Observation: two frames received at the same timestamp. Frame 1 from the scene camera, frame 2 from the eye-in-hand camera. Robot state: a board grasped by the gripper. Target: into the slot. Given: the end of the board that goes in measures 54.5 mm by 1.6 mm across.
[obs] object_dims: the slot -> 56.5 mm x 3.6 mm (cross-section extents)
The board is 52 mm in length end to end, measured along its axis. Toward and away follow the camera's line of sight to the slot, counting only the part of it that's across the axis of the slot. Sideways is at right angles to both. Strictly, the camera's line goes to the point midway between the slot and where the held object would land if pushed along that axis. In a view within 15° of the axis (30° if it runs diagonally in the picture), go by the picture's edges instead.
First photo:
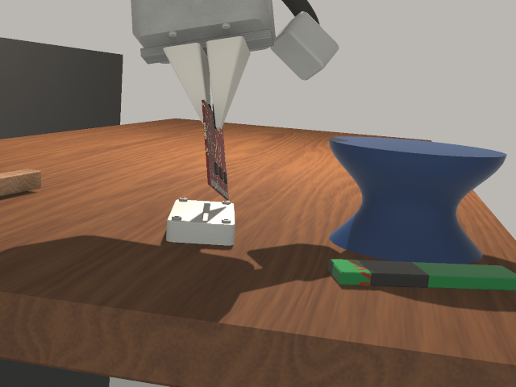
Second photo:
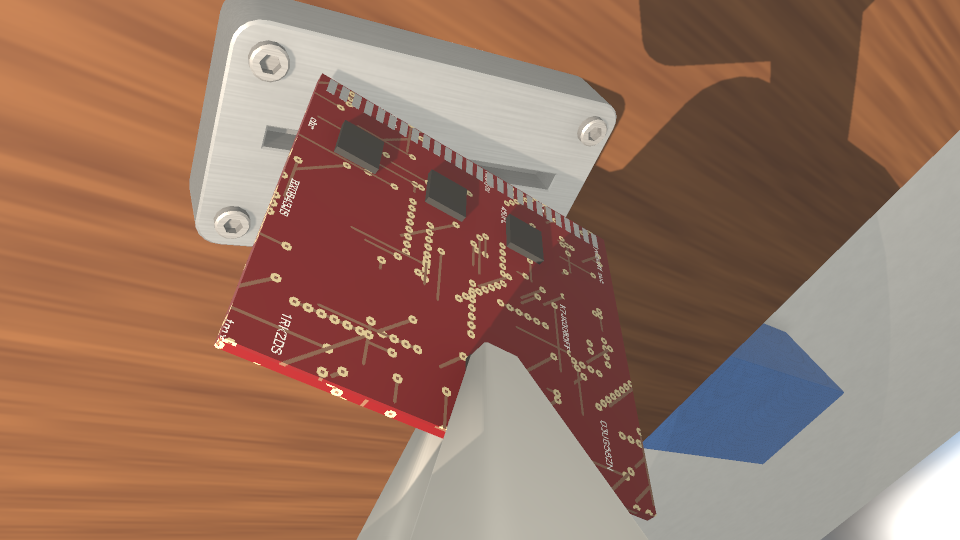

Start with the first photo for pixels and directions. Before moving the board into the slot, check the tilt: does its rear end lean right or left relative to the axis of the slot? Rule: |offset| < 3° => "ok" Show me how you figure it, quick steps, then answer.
Leading end at (218, 192)
50 mm back along its center line: (213, 116)
If it were straight, that would be at (224, 112)
The difference has a component of 10.9 px left
At about 1.6 px/mm, that's 10.9 / 1.6 = 6.8 mm
Its rear end leans asin(6.8 / 50) = 8° that way, so its leading end points right
Final answer: left
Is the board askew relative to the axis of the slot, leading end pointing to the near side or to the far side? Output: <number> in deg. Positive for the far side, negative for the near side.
-21
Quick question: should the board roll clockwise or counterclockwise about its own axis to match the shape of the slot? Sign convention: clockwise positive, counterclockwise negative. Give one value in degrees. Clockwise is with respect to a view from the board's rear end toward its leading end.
-11
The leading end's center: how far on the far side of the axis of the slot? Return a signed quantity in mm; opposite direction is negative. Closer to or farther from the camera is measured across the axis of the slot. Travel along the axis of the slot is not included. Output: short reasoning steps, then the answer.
The first photo: leading end at (218, 192), slot at (206, 211)
The second photo: leading end at (473, 166), slot at (426, 162)
Let g be the gap along the axis, d the offset away from the first photo's camera, and s the offset to the right in the first photo
s ≈ 7.2 mm
In the first photo it looks 12.1 mm out along the axis: 0.98 g + 0.19 d = 12.1
In the second photo it looks 6.2 mm across the axis (right is positive): -0.69 d + 0.72 s = 6.2
Solving: g = 12.6 mm, d = -1.5 mm
Final answer: -1.5
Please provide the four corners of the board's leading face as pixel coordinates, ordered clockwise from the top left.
(208, 184), (210, 184), (228, 199), (226, 200)
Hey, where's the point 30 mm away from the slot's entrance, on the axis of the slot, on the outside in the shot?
(209, 164)
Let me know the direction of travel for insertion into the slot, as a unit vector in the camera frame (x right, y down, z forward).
[-0.07, 0.98, 0.16]
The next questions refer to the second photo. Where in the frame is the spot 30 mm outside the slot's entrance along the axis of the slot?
(490, 269)
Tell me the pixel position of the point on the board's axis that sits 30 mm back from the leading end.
(469, 296)
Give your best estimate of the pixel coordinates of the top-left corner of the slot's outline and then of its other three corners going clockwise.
(268, 127), (556, 175), (548, 190), (263, 147)
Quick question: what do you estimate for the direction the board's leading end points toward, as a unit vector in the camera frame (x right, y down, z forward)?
[0.01, -0.67, 0.74]
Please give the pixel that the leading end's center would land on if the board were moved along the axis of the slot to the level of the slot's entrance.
(446, 128)
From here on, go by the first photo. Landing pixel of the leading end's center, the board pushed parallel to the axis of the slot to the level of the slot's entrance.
(217, 212)
